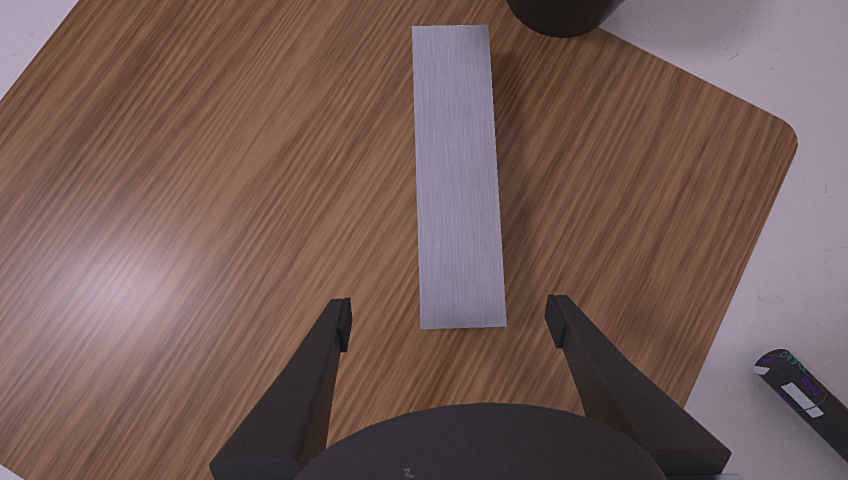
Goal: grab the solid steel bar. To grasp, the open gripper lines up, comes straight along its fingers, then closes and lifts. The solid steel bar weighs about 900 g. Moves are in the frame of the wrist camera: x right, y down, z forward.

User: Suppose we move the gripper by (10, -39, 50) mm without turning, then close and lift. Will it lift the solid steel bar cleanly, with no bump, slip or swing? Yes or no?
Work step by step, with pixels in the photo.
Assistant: Open fingertips: (394, 198) and (537, 196)
Their height above the table: 28 mm
Way in: clear.
Between the pads: nothing. They close 2 mm short of it.
Answer: No
